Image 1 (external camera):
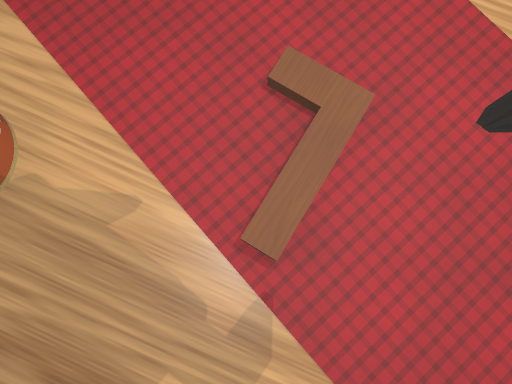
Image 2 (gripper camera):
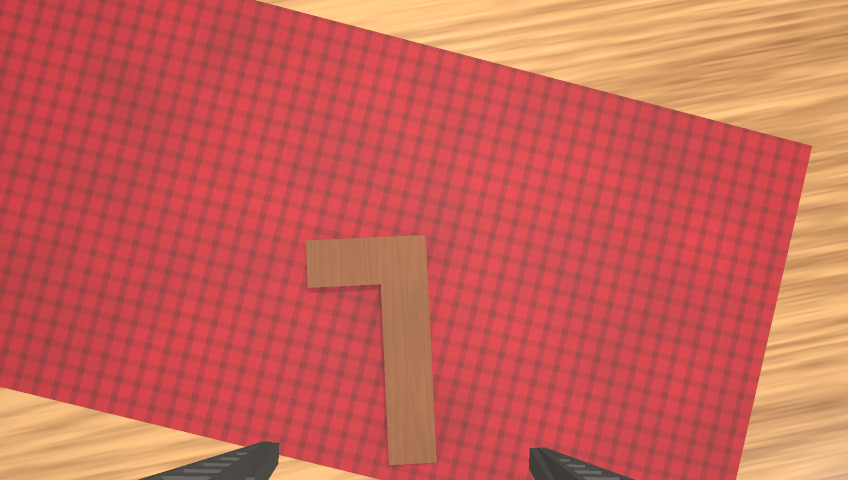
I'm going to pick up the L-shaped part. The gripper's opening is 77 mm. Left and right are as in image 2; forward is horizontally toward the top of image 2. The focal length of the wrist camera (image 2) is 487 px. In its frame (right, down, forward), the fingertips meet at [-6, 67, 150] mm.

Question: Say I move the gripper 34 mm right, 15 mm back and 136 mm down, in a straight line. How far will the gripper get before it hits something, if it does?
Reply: All the way

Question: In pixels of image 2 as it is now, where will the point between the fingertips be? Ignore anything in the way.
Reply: [465, 383]

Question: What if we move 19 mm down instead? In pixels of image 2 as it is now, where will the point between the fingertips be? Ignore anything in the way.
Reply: [405, 432]

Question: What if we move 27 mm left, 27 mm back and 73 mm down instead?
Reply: [348, 449]

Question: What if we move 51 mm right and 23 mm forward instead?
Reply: [568, 379]

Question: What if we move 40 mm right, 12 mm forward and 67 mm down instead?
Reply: [496, 364]
